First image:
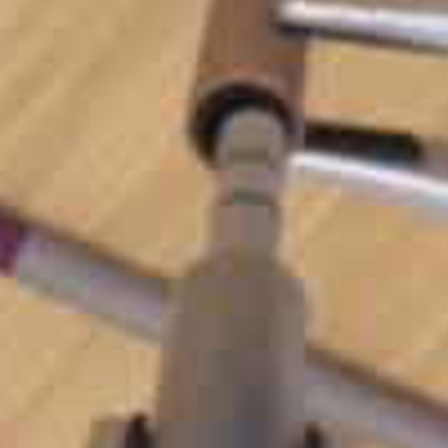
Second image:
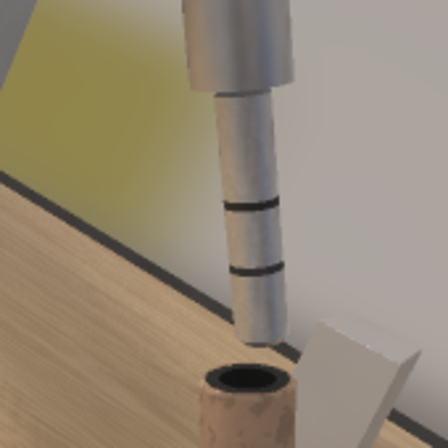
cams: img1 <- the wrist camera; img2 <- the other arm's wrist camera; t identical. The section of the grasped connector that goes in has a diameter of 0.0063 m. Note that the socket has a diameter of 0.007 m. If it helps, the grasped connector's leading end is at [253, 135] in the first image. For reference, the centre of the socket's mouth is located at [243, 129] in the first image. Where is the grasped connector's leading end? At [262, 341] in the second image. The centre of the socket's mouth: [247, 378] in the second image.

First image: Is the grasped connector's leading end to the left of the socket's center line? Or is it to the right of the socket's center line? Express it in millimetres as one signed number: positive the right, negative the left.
1.1

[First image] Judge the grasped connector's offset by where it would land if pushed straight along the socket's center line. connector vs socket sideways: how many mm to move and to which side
1.1 mm, left
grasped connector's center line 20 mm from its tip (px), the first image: [243, 244]
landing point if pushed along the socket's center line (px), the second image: [261, 381]
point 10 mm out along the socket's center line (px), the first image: [237, 170]
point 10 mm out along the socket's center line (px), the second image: [248, 299]

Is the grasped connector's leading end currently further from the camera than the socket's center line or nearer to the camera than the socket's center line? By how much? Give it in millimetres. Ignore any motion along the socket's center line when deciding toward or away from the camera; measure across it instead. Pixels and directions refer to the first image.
nearer, 1.7 mm

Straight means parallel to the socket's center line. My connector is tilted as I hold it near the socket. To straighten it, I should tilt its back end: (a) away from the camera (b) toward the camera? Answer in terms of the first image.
b
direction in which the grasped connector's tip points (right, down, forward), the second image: [0.08, 0.93, 0.35]
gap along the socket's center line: 5.2 mm
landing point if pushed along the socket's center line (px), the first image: [255, 115]

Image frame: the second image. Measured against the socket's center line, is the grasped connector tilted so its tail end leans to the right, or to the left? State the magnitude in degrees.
left, 5 degrees
